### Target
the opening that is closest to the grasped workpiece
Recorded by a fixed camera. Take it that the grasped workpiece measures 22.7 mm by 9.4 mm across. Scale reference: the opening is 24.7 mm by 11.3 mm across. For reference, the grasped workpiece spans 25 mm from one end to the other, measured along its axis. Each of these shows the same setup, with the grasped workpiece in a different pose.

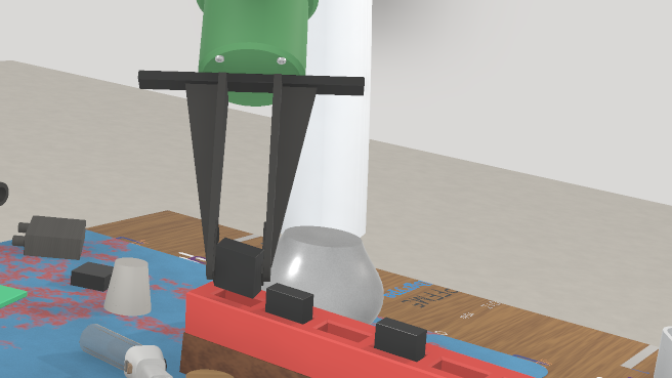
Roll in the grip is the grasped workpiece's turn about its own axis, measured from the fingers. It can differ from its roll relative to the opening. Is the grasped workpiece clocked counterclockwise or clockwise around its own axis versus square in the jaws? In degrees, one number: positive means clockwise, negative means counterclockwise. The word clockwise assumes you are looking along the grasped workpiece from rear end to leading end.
24.1
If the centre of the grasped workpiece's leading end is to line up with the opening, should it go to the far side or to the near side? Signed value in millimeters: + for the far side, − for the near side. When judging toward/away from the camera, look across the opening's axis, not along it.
0.6
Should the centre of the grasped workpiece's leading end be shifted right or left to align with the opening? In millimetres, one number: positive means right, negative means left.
0.3
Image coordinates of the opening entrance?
(237, 296)
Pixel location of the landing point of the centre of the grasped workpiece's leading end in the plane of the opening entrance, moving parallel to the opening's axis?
(237, 296)
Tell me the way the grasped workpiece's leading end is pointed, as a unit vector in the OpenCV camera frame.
[-0.06, 0.87, 0.49]

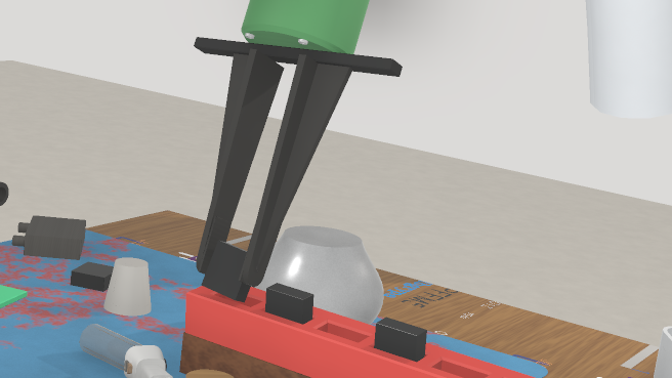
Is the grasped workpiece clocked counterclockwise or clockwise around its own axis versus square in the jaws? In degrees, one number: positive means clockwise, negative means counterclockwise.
-3.4
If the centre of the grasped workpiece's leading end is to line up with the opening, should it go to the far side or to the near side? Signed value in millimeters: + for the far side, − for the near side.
4.6
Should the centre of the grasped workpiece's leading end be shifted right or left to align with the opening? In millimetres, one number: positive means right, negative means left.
7.9
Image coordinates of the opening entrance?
(237, 296)
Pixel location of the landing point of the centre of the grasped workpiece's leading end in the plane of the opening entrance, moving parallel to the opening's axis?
(222, 299)
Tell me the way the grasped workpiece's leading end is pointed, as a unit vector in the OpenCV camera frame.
[-0.36, 0.93, 0.02]

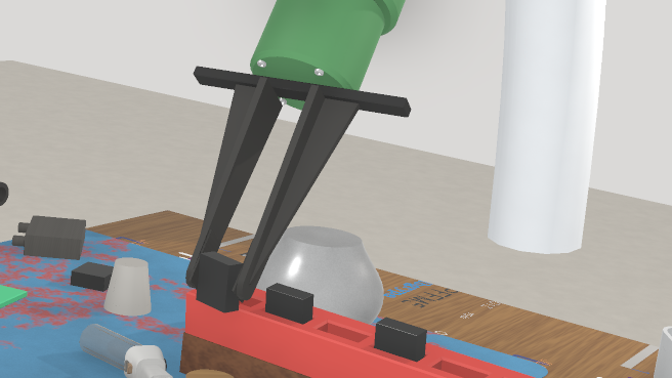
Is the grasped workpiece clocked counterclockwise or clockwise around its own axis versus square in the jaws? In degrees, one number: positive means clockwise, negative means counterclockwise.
20.5
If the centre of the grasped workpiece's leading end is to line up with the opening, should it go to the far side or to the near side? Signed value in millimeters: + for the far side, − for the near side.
14.4
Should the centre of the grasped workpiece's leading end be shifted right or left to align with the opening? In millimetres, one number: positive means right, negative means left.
10.6
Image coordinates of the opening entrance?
(237, 296)
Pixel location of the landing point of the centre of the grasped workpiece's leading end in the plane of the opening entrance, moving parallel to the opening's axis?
(216, 306)
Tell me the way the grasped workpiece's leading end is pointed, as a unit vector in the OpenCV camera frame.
[-0.10, 0.96, 0.24]

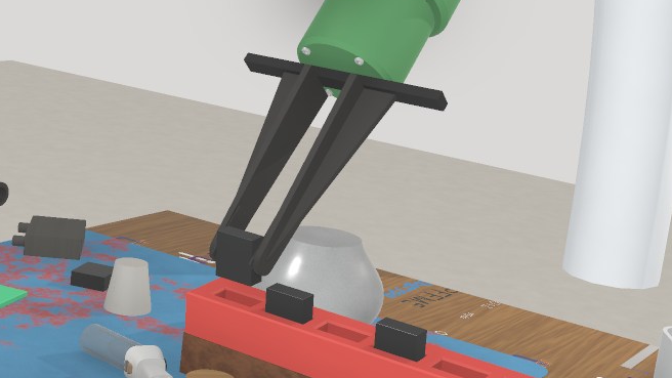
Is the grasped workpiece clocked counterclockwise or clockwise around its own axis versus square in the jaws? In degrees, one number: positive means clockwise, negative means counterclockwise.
0.0
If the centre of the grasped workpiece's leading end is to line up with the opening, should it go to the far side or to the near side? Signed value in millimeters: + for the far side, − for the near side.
0.0
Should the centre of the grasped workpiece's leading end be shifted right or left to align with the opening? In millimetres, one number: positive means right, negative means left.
0.0
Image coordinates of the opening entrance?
(237, 296)
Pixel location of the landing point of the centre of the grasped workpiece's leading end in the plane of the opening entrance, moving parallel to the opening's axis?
(237, 296)
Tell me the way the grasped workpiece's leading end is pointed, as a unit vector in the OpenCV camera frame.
[-0.04, 0.94, 0.33]

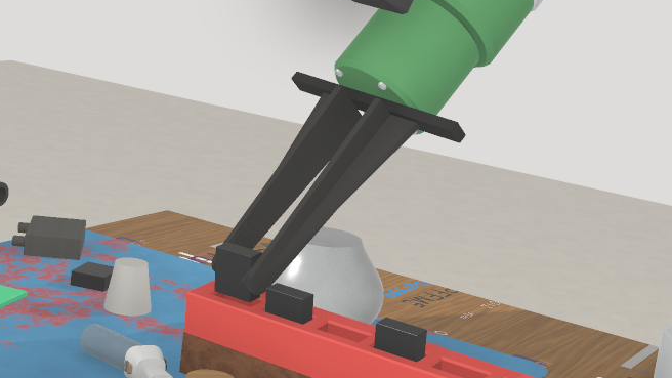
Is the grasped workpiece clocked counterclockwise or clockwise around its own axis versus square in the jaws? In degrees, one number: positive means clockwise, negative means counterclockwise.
-15.6
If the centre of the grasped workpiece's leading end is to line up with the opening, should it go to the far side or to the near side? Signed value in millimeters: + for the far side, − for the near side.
0.4
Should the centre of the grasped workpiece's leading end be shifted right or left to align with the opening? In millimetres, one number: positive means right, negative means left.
0.3
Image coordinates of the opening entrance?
(237, 296)
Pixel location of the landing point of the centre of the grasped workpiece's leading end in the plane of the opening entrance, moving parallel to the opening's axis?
(237, 296)
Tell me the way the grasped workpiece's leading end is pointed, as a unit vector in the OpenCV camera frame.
[-0.04, 0.95, 0.32]

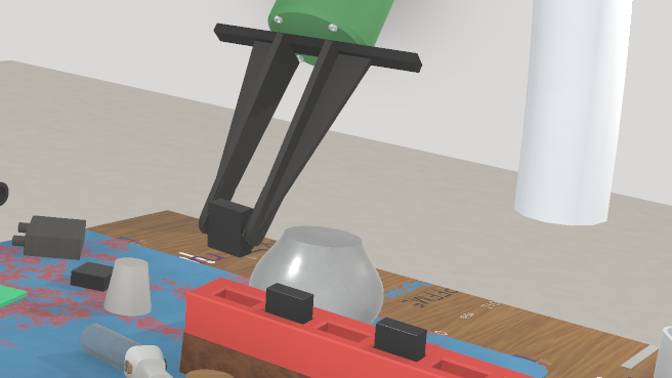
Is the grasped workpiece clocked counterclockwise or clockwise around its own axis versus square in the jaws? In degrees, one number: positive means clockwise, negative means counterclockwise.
9.0
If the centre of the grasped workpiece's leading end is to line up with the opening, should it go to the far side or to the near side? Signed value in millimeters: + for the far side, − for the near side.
-14.8
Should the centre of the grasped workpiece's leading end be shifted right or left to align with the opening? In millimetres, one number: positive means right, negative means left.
5.4
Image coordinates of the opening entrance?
(237, 296)
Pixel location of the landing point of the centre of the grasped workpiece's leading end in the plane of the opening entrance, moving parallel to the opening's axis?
(228, 285)
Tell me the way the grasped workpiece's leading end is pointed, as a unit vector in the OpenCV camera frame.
[-0.04, 0.94, 0.33]

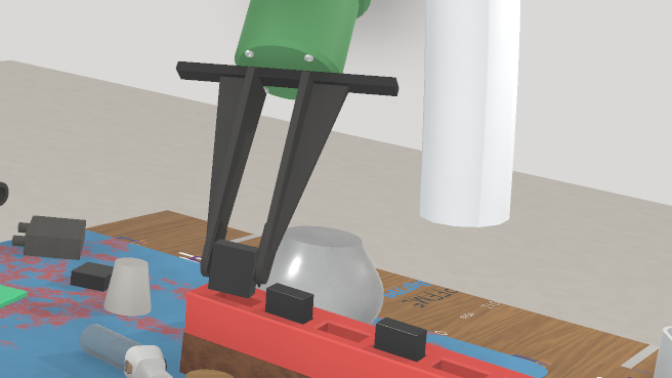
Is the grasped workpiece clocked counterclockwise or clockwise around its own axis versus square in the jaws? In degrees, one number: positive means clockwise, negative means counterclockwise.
-0.5
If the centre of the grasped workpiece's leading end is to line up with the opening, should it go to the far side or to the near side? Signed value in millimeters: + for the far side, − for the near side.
1.3
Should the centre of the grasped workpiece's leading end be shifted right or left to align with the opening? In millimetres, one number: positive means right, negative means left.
3.6
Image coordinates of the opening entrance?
(237, 296)
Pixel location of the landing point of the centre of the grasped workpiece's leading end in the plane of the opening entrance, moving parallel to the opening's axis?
(230, 297)
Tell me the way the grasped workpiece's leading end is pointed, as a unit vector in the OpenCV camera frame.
[-0.13, 0.96, 0.26]

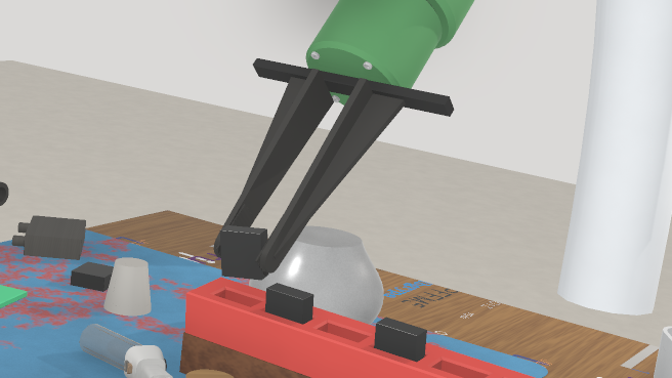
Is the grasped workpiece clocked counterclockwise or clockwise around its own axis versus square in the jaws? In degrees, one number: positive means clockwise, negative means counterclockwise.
-13.6
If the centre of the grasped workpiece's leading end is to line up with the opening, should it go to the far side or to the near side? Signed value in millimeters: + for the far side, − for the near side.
-4.9
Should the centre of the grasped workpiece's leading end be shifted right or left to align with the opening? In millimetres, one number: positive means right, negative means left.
-3.5
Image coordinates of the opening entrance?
(237, 296)
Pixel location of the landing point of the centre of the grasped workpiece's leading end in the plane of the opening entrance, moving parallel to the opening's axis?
(244, 293)
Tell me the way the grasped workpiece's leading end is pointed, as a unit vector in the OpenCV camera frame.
[0.03, 0.96, 0.27]
